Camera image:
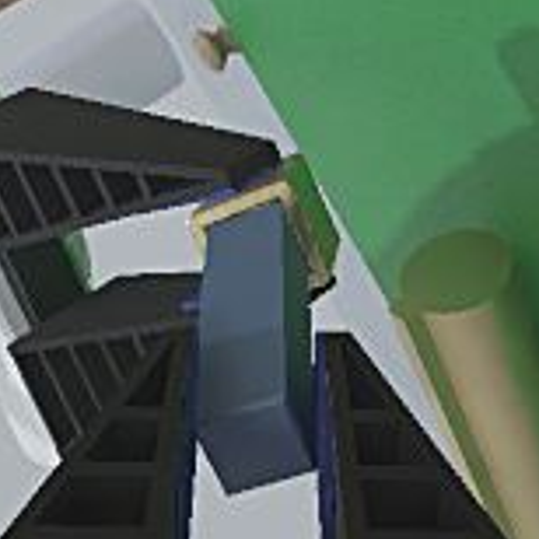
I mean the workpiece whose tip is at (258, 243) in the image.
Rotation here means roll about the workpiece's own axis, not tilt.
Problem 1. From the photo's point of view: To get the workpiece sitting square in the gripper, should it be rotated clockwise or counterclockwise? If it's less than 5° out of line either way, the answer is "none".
Clockwise

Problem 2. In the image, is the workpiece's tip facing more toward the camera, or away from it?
Away
